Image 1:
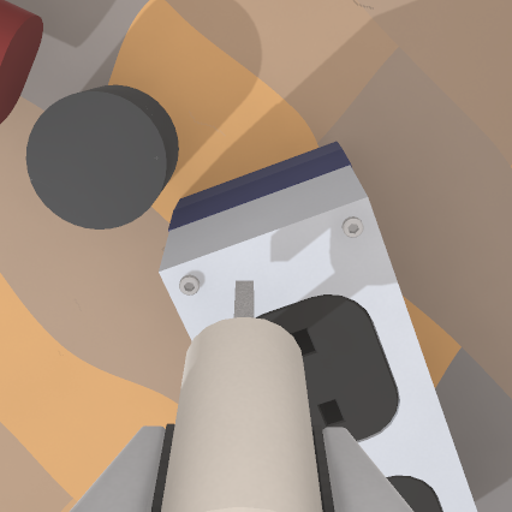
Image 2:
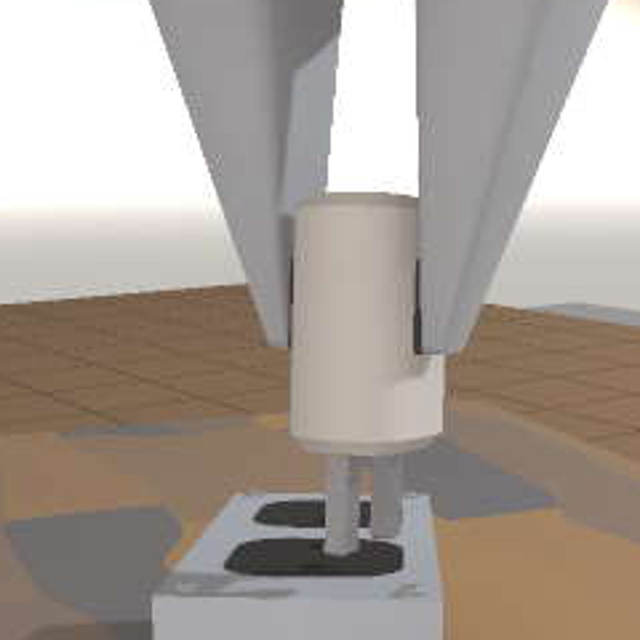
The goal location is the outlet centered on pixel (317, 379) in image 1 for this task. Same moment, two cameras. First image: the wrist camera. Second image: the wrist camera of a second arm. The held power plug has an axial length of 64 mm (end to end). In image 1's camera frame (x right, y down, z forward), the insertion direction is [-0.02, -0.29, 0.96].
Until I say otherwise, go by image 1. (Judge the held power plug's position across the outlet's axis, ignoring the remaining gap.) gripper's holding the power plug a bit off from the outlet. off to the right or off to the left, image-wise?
to the left
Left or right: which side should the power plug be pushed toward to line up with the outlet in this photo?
right
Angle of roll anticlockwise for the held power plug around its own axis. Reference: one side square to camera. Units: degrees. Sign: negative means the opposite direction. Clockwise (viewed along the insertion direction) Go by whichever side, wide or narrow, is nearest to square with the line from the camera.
+1
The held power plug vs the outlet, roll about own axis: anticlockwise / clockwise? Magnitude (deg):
Clockwise, 20 degrees
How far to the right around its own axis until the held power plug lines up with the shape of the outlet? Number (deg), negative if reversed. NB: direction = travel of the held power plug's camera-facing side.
-20
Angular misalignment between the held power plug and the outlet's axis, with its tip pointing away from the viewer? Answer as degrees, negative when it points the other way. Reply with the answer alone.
-1
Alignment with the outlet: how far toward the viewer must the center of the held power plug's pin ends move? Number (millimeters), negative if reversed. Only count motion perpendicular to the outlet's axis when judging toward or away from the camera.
-19.2
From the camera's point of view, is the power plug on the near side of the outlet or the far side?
The near side.
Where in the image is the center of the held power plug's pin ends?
[245, 334]
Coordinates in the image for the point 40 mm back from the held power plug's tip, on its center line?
[243, 479]
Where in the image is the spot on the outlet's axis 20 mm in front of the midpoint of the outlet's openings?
[328, 439]
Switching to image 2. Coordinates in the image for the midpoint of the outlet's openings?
[315, 556]
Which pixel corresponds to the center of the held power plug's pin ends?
[364, 544]
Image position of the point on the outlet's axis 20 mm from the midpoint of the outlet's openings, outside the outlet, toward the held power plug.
[315, 458]
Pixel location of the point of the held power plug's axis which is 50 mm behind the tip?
[371, 275]
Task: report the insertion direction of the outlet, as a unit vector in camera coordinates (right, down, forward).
[0.00, 0.99, 0.11]
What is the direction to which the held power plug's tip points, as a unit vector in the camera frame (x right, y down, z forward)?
[-0.02, 0.99, 0.10]
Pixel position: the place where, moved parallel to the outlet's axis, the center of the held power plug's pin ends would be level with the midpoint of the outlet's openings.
[363, 578]
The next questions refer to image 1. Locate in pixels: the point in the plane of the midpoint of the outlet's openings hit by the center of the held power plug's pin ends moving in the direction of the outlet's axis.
[245, 318]
